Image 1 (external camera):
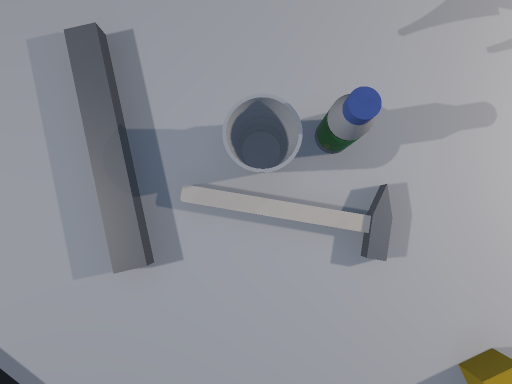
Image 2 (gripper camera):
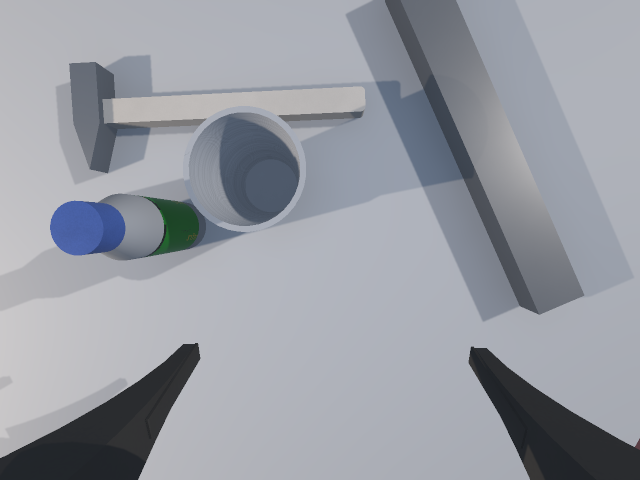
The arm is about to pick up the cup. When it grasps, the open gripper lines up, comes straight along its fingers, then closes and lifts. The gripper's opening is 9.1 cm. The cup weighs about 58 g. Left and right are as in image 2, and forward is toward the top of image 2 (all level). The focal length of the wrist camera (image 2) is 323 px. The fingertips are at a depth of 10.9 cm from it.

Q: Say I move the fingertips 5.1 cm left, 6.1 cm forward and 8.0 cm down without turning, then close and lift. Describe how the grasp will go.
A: The fingers miss it, and close on air.
